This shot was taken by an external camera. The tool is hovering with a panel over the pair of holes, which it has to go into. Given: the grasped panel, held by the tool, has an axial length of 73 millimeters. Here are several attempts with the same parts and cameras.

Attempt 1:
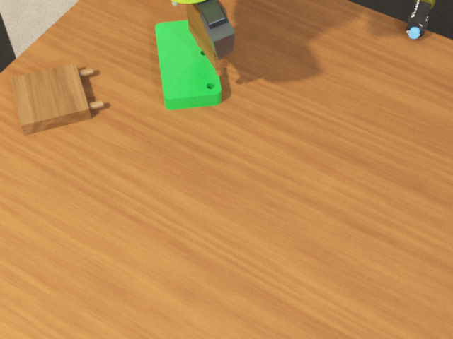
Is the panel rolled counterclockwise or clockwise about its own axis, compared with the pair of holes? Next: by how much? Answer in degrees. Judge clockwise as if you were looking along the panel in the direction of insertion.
counterclockwise, 17°
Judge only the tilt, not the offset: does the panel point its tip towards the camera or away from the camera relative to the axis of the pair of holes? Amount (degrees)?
towards, 3°
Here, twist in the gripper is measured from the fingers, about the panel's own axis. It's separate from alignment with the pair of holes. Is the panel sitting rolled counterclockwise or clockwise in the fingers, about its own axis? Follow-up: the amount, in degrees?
counterclockwise, 4°
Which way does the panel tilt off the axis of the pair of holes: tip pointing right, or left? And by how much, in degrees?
right, 3°
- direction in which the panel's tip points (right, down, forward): [0.05, 0.61, 0.79]
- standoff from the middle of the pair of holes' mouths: 11.0 mm

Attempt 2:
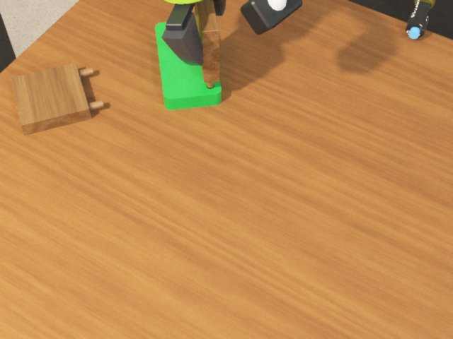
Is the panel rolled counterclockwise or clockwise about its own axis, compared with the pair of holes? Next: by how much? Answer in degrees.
0°
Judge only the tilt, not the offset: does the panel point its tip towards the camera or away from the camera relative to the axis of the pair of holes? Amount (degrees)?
0°
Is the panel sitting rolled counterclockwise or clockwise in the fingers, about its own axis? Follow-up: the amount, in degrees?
counterclockwise, 24°
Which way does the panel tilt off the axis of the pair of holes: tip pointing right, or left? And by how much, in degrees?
0°
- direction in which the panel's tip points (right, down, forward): [0.00, 0.57, 0.82]
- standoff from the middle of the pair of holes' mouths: 0.4 mm

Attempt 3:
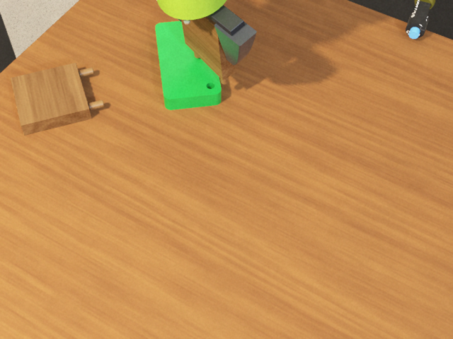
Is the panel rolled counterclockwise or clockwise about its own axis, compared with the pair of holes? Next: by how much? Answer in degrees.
counterclockwise, 27°
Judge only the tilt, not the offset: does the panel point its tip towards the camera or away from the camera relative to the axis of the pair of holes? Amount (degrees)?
0°
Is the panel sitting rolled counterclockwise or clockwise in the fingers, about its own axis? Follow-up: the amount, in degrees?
clockwise, 5°
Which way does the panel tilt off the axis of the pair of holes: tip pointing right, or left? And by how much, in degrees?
right, 4°
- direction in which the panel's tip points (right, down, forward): [0.07, 0.58, 0.81]
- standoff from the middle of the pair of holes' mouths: 2.9 mm

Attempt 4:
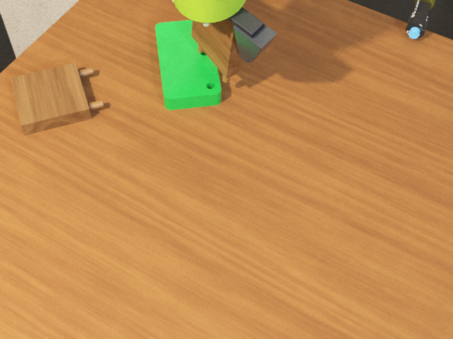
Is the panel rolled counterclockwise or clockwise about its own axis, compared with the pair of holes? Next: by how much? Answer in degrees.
counterclockwise, 24°
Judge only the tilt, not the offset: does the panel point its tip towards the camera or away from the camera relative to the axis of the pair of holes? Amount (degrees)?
0°
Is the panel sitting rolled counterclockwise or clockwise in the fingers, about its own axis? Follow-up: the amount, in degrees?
clockwise, 13°
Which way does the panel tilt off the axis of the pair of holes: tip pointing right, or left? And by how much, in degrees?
left, 6°
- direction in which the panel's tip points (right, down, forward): [-0.10, 0.58, 0.81]
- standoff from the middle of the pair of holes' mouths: 3.6 mm

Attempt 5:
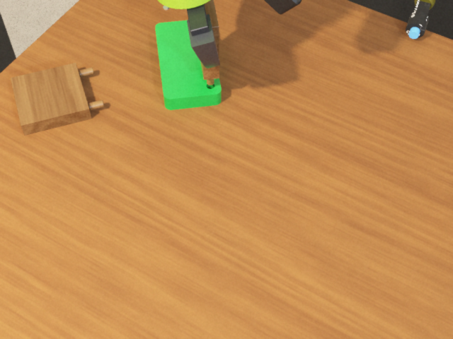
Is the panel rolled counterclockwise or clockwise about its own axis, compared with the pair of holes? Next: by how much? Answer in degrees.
0°
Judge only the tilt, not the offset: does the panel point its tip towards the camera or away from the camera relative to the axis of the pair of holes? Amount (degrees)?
0°
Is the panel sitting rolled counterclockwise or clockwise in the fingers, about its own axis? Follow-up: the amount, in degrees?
0°
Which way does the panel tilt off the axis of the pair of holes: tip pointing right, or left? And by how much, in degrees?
0°
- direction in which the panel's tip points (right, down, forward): [0.00, 0.58, 0.82]
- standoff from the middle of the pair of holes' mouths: 3.8 mm

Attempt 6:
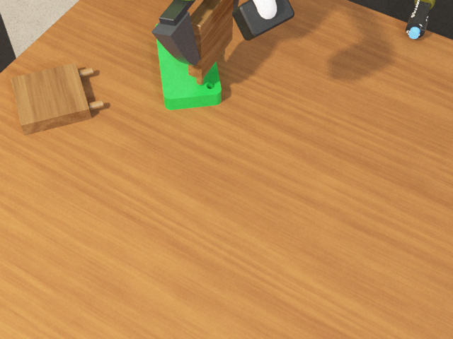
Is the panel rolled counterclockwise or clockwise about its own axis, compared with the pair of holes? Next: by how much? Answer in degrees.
clockwise, 35°
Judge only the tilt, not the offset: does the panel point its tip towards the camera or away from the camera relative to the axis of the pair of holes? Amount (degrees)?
towards, 2°
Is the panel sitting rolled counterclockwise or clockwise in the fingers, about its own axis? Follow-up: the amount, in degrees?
0°
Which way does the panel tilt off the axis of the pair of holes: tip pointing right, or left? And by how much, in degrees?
0°
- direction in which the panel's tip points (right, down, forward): [-0.01, 0.61, 0.79]
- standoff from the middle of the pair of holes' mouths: 1.0 mm

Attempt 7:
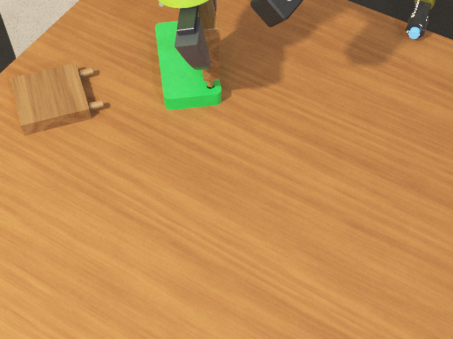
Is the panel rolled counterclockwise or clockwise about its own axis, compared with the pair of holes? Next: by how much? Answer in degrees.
0°
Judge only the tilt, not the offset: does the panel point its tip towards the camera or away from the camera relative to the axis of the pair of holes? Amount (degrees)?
0°
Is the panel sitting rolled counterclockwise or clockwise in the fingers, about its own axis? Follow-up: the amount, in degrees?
counterclockwise, 12°
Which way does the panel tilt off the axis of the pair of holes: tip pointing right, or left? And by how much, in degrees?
0°
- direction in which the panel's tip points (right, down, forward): [0.00, 0.58, 0.82]
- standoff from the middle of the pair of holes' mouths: 1.3 mm
